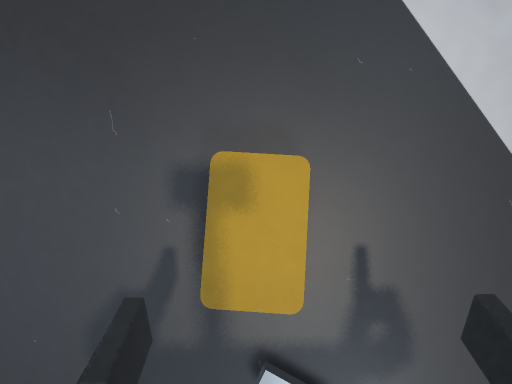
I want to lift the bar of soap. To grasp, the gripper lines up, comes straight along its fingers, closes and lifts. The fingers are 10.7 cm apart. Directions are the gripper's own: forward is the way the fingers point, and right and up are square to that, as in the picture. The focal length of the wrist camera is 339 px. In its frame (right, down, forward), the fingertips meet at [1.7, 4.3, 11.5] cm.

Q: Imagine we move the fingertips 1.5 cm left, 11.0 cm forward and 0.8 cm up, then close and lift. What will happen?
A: It's held firmly, and lifts cleanly.

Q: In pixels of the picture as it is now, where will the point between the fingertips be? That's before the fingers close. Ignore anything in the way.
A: [260, 175]

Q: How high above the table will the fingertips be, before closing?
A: 1.6 cm

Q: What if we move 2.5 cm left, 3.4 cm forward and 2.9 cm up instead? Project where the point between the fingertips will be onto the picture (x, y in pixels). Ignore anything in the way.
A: [235, 198]

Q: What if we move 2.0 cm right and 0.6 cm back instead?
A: [371, 331]

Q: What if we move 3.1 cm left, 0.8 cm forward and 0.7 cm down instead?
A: [220, 315]

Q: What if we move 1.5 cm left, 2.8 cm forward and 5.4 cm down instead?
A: [263, 358]
